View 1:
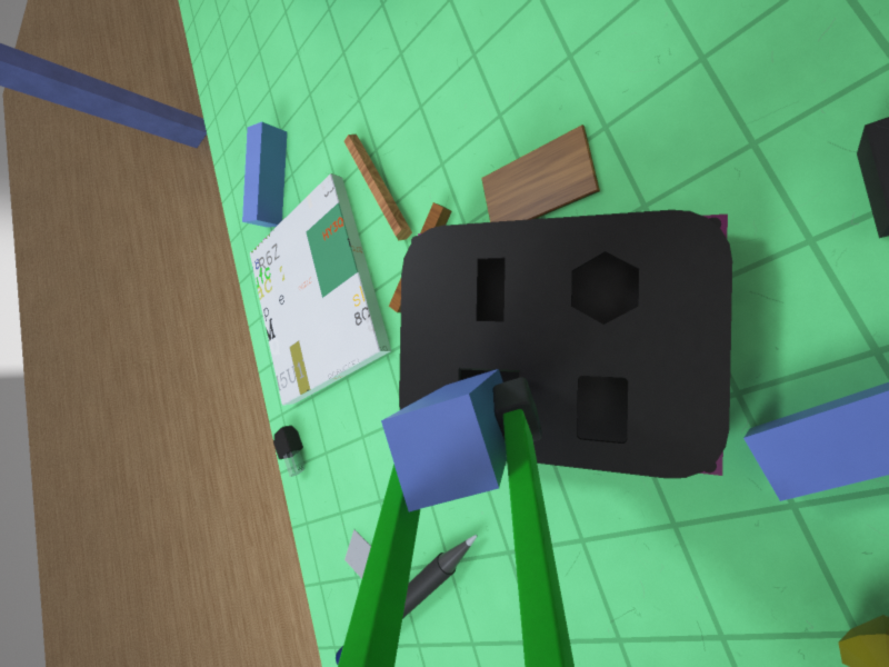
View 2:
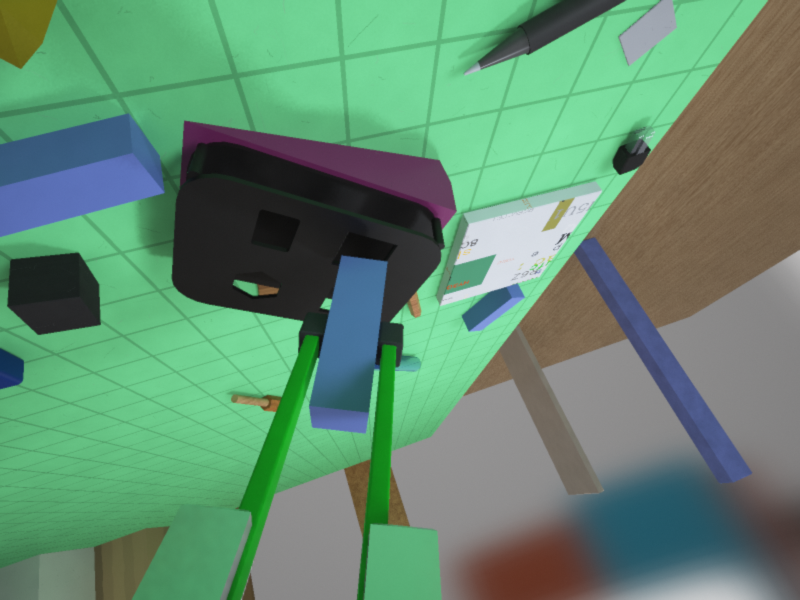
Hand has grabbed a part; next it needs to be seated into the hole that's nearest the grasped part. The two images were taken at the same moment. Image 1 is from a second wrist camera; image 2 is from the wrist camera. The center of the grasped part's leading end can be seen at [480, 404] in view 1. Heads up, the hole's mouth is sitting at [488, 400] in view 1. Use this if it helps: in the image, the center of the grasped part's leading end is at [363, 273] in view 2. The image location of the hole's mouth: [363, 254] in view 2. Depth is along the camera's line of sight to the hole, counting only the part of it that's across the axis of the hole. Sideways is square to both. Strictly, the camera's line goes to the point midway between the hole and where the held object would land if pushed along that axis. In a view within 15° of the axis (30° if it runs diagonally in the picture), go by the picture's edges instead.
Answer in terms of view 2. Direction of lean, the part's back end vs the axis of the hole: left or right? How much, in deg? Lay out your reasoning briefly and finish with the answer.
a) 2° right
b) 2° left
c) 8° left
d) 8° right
Tip at [363, 273]
50 mm back along its center line: [348, 366]
If it were straight, that would be at [365, 370]
The difference has a component of 17.2 px left
At about 2.48 px/mm, that's 17.2 / 2.48 = 6.9 mm
Its back end leans asin(6.9 / 50) = 8° that way, so its tip points right
Final answer: c
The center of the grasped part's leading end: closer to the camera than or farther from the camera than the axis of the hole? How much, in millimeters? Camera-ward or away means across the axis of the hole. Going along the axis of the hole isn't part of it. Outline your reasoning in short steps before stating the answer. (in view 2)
View 2: tip at [363, 273], hole at [363, 254]
View 1: tip at [480, 404], hole at [488, 400]
Let g be the gap along the axis, d the offset away from view 2's camera, and s the offset to the right in view 2
s ≈ -0.2 mm
In view 2 it looks 8.9 mm out along the axis: 0.76 g + 0.65 d = 8.9
In view 1 it looks -0.2 mm across the axis (down is positive): -0.99 d - 0.11 s = -0.2
Solving: g = 11.5 mm, d = 0.2 mm
Final answer: Farther, 0.2 mm
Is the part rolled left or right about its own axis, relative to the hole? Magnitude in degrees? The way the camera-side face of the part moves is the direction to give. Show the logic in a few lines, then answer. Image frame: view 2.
Across its tip, its midline runs from [341, 270] to [385, 276]
Matched to the hole, that would run from [342, 266] to [383, 281]
So it's rolled about 19° left
Final answer: Left, 19°
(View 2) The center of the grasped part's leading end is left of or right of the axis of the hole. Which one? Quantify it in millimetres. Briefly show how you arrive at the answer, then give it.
Tip at [363, 273], hole at [363, 254]
Gap along the axis ≈ 11.5 mm
Pushed straight in, it lands at [363, 255]
Its miss has a component of 0.5 px left
Scale that way ≈ 2.04 px/mm
Offset = 0.5 / 2.04 = 0.2 mm
Final answer: Left, 0.2 mm
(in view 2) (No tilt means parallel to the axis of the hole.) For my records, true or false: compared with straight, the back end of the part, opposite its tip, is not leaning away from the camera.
True
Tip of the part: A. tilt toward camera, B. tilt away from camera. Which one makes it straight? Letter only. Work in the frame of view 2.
A
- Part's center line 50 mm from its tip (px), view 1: [456, 432]
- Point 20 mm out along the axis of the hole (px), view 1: [473, 408]
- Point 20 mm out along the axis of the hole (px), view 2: [364, 287]
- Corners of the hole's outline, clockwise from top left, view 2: [349, 233], [395, 245], [376, 274], [332, 263]
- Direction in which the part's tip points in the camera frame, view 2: [0.07, -0.79, 0.61]
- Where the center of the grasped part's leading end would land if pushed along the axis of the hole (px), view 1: [488, 400]
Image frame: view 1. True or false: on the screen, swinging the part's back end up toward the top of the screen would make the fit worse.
False
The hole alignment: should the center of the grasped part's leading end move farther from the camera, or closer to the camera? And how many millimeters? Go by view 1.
Farther, 0.2 mm
